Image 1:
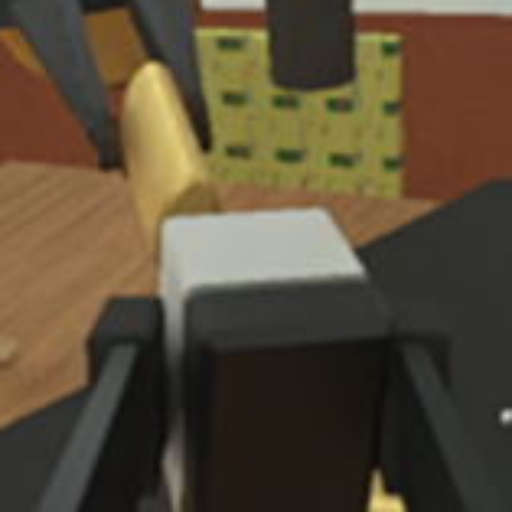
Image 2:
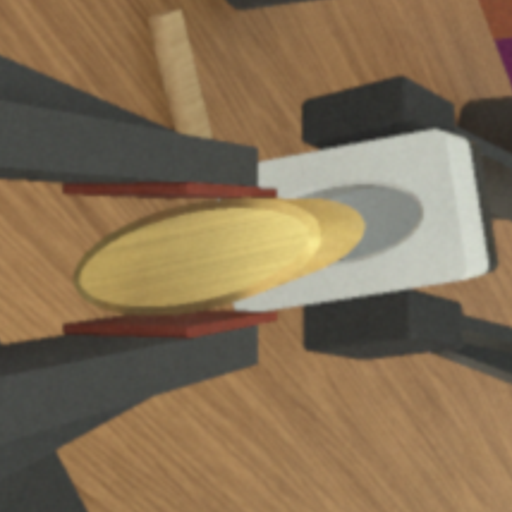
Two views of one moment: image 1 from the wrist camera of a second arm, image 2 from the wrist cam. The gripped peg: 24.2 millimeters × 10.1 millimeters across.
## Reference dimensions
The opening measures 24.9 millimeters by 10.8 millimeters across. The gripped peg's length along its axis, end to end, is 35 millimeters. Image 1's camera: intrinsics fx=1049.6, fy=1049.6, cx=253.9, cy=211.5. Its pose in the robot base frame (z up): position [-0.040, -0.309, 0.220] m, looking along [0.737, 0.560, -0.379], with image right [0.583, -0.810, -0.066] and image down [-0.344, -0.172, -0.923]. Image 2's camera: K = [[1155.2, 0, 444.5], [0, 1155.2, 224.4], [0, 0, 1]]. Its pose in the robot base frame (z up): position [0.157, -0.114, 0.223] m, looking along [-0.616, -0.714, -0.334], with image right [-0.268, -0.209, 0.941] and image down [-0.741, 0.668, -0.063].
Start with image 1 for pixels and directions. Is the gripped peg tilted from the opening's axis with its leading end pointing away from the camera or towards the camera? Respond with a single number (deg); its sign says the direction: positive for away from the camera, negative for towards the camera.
10

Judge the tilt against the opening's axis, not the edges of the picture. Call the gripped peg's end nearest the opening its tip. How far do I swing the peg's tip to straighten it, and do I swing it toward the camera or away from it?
10°, toward the camera
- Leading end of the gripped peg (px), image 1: (188, 239)
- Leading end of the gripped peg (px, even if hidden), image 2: (270, 243)

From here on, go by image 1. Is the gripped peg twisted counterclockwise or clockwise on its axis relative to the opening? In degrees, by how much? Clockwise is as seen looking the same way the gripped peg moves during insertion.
Counterclockwise, 3 degrees
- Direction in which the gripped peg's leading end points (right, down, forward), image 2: [0.05, -0.02, 1.00]
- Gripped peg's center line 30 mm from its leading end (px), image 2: (207, 254)
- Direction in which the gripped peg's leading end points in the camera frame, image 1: [0.26, 0.60, -0.76]

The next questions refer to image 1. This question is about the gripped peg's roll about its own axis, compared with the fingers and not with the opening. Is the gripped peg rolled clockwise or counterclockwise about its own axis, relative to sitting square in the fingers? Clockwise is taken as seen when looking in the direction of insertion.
Counterclockwise
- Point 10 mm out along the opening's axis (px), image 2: (314, 223)
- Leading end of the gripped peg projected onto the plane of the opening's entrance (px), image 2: (338, 239)
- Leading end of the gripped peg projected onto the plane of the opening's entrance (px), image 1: (223, 335)

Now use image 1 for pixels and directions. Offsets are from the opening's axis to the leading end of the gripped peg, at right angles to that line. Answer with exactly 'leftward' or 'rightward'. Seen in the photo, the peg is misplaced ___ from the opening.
leftward

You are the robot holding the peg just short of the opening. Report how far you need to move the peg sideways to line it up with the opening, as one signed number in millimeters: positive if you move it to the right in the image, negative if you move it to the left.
+2.3 mm
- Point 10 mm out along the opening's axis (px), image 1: (225, 293)
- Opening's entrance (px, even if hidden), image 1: (240, 332)
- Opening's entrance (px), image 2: (337, 223)
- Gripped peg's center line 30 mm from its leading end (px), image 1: (152, 134)

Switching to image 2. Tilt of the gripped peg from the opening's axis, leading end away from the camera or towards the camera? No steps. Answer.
Away
